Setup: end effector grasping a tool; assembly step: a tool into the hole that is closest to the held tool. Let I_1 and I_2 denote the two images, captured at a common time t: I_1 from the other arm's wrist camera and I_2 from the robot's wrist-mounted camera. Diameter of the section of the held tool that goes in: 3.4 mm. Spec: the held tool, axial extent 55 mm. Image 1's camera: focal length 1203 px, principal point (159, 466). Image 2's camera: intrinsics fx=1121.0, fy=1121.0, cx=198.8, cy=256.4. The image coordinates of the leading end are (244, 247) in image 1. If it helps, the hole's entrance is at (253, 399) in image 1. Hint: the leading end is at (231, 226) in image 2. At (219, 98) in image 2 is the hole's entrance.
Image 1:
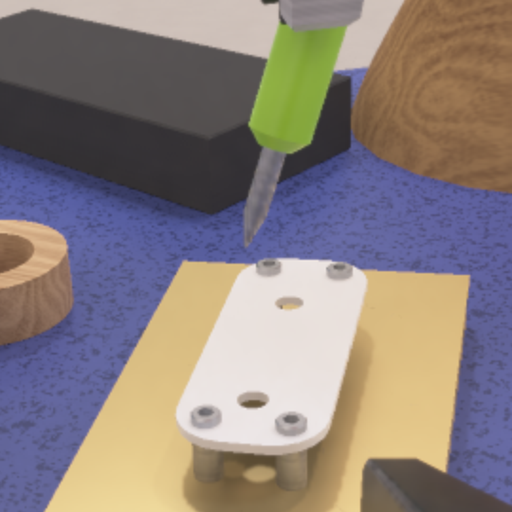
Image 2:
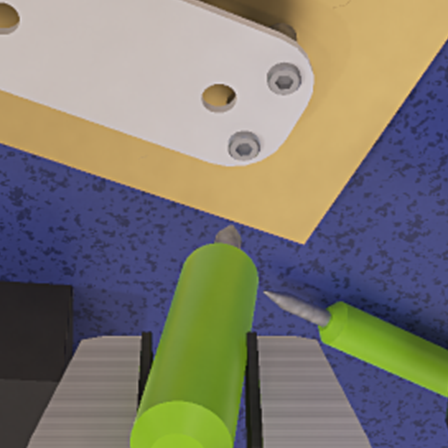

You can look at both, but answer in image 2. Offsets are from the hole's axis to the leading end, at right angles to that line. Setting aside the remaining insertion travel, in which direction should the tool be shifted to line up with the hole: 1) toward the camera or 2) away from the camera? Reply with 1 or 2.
1
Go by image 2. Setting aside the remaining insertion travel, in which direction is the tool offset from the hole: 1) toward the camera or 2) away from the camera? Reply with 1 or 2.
2
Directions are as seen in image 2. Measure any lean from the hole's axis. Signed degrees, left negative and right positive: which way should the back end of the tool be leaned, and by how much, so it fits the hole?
+6°
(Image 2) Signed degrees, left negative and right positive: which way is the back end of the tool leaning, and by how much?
-6°
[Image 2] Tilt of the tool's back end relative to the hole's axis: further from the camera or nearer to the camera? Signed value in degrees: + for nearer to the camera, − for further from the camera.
21
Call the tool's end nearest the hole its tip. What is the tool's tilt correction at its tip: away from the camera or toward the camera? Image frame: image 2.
The tip needs 21° toward the camera.
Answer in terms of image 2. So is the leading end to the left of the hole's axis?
No
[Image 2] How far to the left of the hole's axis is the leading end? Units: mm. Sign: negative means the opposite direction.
-1.3
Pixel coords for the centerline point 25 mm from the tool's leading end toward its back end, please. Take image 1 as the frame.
(297, 75)
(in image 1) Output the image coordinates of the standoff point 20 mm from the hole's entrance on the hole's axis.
(249, 287)
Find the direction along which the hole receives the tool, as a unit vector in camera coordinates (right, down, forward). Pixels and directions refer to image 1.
[0.07, 0.82, 0.57]
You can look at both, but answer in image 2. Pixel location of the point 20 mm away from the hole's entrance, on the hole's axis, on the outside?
(220, 186)
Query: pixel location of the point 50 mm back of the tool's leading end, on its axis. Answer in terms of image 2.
(184, 430)
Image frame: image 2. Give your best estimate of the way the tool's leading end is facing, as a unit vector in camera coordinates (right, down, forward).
[0.11, -0.39, 0.91]
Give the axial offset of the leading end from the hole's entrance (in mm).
27.2 mm
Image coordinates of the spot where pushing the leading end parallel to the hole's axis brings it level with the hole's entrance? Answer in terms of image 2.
(227, 102)
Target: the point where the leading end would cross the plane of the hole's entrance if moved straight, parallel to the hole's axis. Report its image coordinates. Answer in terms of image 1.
(250, 404)
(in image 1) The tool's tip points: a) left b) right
a
